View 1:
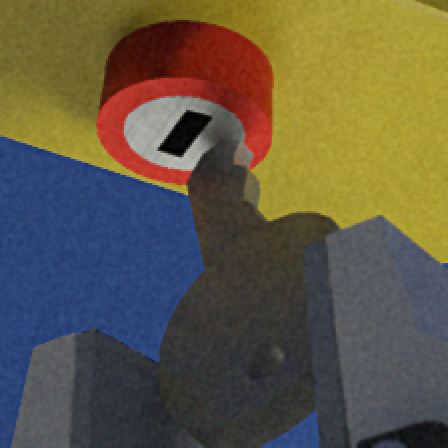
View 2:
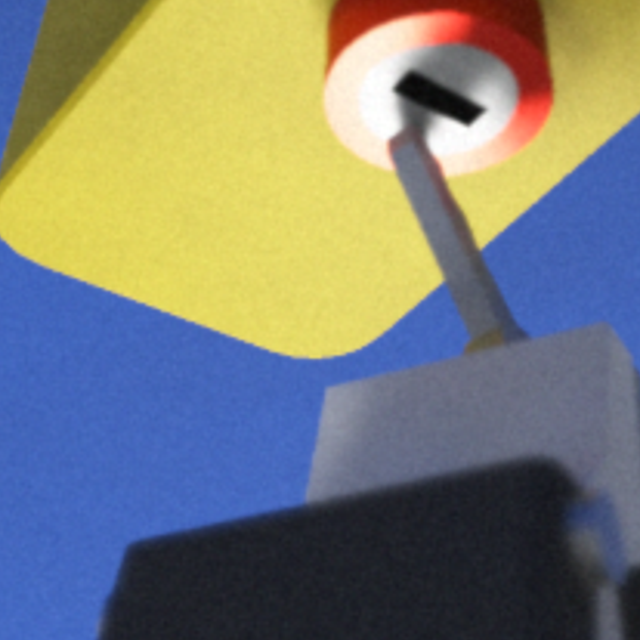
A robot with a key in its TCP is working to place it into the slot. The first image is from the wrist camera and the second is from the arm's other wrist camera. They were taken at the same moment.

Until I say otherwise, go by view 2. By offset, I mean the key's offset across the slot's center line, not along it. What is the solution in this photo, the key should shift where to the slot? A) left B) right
B
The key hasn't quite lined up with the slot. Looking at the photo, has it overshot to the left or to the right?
It has overshot to the left.
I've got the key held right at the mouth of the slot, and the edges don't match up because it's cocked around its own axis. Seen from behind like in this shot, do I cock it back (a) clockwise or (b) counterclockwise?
b
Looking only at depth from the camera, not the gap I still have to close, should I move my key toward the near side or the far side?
Toward the near side.
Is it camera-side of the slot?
No.
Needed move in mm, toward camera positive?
3.3 mm
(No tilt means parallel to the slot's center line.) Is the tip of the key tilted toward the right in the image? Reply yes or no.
no
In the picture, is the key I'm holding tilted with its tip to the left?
Yes
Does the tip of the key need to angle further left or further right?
Further right
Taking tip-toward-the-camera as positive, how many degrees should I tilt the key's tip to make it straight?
-17 degrees
